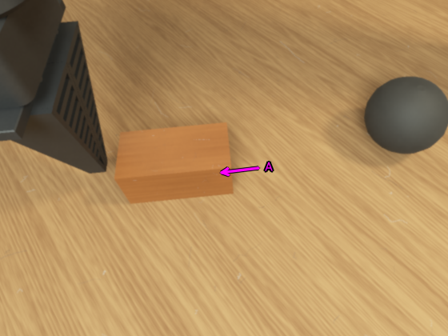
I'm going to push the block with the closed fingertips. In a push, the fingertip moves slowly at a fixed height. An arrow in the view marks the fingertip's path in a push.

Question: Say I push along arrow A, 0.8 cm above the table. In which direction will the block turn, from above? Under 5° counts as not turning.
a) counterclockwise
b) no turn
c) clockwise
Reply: b
